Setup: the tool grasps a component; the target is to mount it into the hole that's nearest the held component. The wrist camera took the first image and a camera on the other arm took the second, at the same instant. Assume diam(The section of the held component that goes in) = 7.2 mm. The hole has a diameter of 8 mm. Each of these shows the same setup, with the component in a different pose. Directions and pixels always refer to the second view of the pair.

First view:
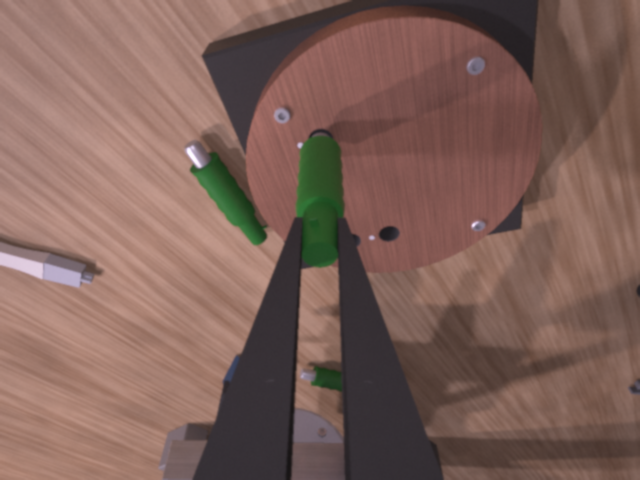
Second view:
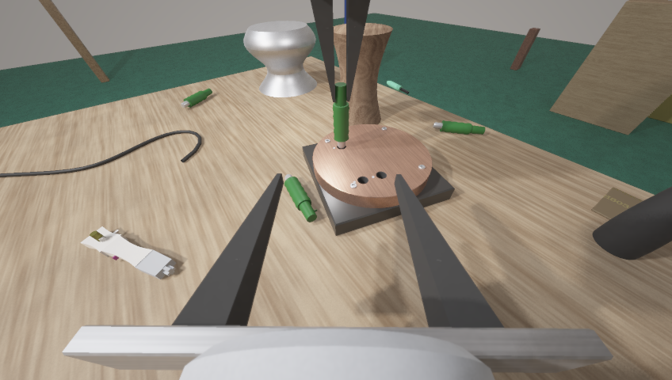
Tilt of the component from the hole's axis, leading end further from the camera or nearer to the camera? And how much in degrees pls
0°

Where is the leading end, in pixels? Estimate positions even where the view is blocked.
(341, 146)

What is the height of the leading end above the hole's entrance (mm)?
0.1 mm

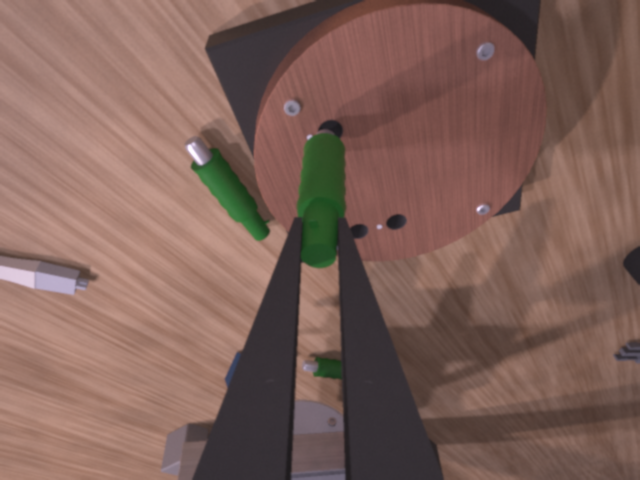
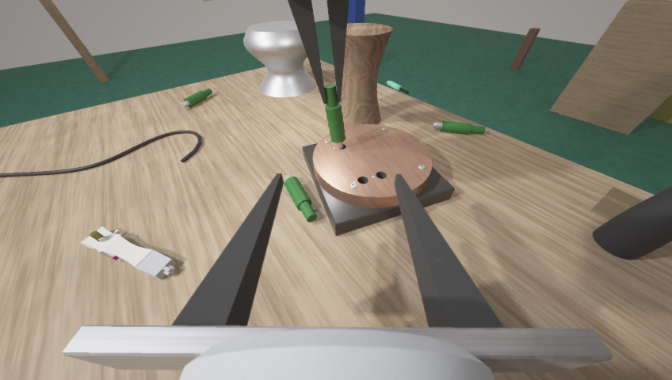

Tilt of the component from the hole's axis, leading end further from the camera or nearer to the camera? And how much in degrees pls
further, 1°

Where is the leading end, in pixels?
(339, 147)

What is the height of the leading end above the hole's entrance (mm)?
0.8 mm

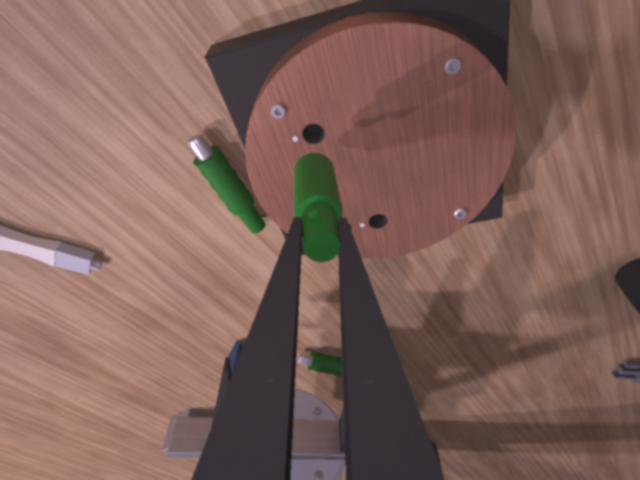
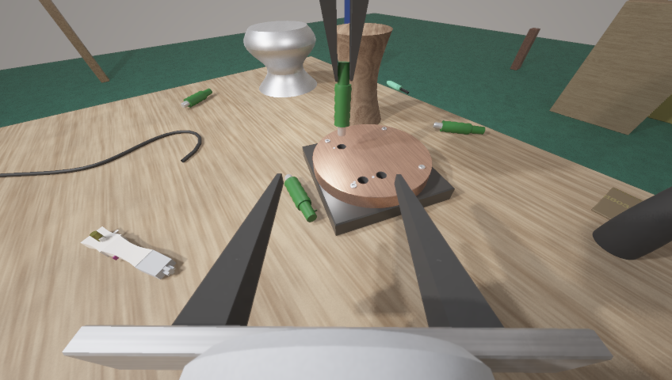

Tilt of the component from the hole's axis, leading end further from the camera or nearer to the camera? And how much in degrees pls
nearer, 11°

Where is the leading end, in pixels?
(341, 135)

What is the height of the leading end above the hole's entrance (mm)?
14.2 mm
